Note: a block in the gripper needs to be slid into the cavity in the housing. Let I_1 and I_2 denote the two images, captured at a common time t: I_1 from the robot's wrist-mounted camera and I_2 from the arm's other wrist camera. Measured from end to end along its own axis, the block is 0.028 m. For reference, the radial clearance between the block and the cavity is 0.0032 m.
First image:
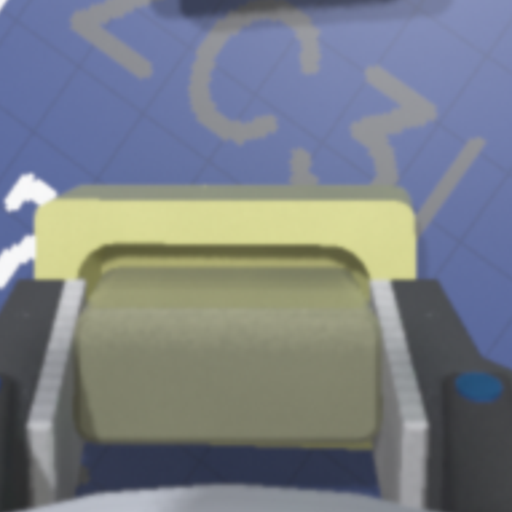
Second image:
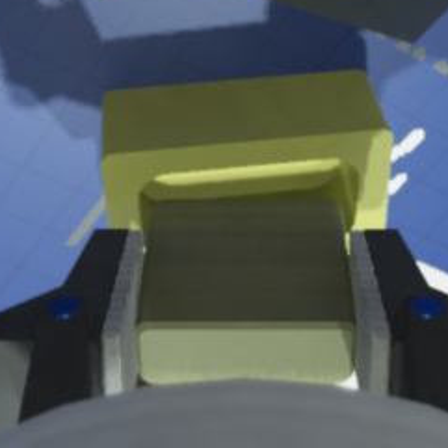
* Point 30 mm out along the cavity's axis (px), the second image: (275, 344)
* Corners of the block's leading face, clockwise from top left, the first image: (105, 272), (349, 272), (350, 371), (105, 371)
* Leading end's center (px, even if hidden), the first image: (227, 322)
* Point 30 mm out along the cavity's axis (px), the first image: (187, 382)
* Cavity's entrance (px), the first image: (222, 322)
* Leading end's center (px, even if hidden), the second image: (246, 225)
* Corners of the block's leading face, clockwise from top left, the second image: (154, 199), (337, 199), (333, 250), (158, 250)
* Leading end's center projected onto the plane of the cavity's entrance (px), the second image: (243, 213)
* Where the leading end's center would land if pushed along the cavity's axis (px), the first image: (230, 317)
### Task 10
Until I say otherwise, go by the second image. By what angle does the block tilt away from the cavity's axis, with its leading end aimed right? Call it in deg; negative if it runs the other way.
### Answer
7
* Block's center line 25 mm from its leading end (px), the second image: (246, 340)
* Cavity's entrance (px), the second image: (250, 209)
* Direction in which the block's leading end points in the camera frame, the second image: [0.00, -0.52, 0.85]
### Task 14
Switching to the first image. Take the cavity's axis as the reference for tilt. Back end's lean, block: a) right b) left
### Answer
a
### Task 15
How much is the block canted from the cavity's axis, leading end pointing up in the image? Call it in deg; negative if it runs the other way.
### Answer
0
